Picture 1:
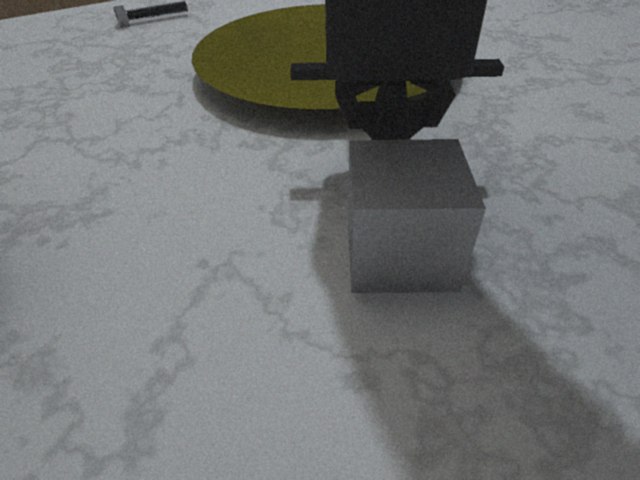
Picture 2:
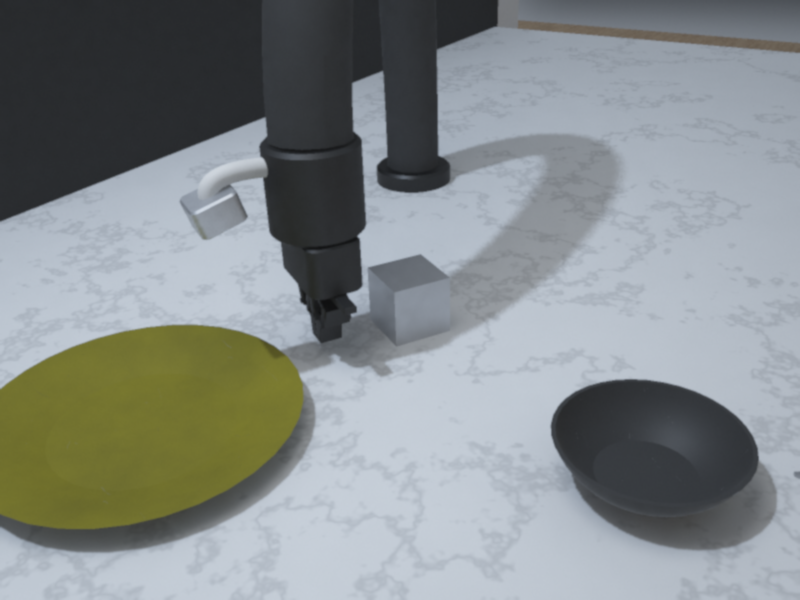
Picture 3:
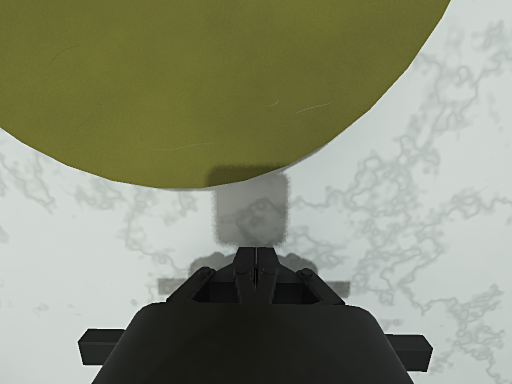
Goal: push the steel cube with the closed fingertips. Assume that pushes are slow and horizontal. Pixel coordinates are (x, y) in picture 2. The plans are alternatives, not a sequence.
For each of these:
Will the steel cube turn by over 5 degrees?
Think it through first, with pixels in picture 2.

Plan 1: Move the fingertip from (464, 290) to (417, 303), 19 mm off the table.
Center of mass: (408, 299)
The line of the push goes through the center of mass.
That leaves almost no lever to turn it.
Answer: No

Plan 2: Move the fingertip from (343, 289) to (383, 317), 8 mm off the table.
Center of mass: (408, 299)
Looking along the push, its line passes 18 mm right of the center of mass.
Pushing on the right turns it counterclockwise.
Answer: Yes
